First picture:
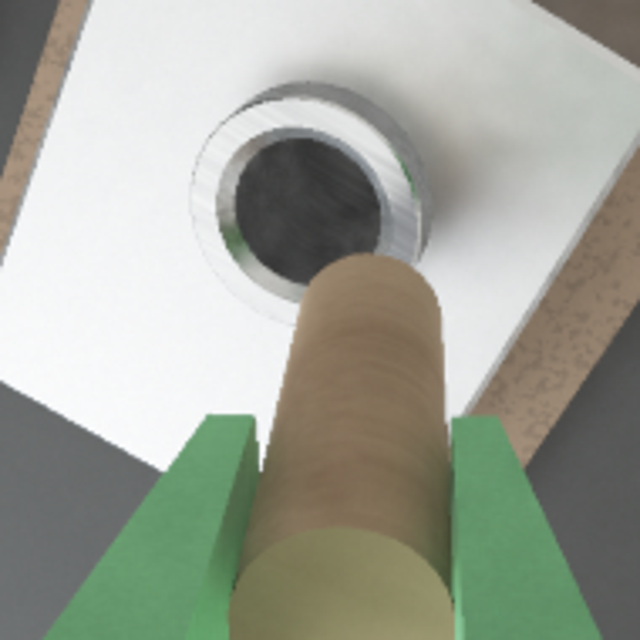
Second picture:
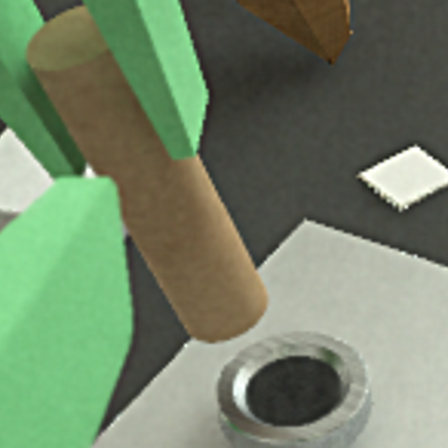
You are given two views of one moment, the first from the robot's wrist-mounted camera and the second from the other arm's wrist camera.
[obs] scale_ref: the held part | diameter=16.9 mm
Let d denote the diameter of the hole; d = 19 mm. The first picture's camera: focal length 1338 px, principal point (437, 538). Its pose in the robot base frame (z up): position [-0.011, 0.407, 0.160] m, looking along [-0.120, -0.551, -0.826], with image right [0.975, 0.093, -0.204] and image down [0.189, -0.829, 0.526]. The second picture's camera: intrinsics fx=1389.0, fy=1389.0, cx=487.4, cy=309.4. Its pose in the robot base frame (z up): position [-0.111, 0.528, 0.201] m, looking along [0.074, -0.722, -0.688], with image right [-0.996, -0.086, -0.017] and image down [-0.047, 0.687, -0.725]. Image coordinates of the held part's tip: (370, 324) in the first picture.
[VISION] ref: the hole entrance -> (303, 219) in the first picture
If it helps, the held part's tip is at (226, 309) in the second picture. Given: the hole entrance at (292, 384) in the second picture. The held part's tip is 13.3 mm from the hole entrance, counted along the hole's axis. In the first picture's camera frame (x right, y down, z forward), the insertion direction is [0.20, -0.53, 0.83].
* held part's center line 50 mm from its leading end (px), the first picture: (350, 531)
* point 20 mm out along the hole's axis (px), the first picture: (251, 278)
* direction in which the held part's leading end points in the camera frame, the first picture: [-0.01, -0.49, 0.87]
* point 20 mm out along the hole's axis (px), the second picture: (279, 308)
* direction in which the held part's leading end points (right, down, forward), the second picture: [0.23, 0.66, 0.71]
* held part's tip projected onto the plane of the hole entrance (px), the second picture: (236, 358)
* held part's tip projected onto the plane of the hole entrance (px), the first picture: (396, 282)
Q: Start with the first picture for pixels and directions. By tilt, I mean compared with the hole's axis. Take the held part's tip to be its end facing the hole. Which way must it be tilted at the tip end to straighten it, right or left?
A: right
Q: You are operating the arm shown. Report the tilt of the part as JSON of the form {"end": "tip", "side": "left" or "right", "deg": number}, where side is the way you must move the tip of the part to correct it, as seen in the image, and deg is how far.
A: {"end": "tip", "side": "right", "deg": 12}
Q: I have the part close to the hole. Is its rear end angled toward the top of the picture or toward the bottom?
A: Top
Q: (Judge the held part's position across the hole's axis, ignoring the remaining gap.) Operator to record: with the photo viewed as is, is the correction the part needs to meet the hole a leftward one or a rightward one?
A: Leftward
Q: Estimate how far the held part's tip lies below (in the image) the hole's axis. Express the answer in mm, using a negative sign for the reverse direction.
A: 7.2
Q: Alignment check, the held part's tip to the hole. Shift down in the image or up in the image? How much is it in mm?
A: up, 7.2 mm
